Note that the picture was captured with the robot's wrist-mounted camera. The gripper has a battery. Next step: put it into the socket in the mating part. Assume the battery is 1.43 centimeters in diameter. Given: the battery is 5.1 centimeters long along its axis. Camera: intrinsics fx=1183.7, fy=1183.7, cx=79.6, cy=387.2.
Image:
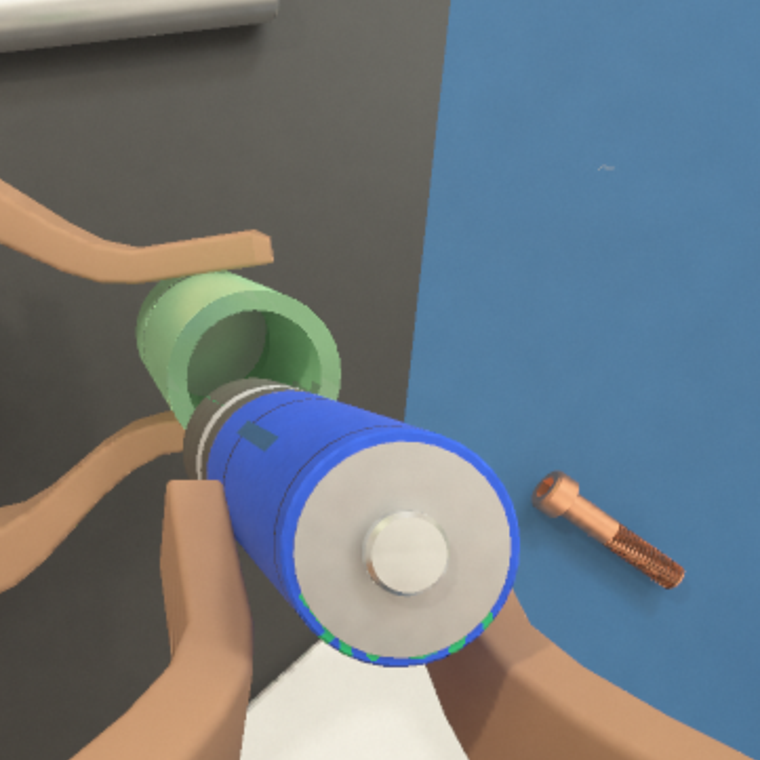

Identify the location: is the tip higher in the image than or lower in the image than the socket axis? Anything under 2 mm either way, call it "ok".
lower
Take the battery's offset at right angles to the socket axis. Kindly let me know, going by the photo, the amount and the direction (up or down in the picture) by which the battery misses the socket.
Down, 5.6 mm
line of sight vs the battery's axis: 12°
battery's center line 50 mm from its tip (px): (402, 550)
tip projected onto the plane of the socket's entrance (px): (234, 427)
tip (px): (252, 448)
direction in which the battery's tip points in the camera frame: [-0.03, -0.07, 1.00]
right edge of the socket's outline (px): (321, 376)
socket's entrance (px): (254, 377)
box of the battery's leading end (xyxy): [182, 378, 322, 518]
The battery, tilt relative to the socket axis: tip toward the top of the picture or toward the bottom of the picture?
down
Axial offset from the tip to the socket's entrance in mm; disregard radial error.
Can't tell exactly when looking along the axis: roughly 8 to 22 mm. A look from the side would help.
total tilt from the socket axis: 5°
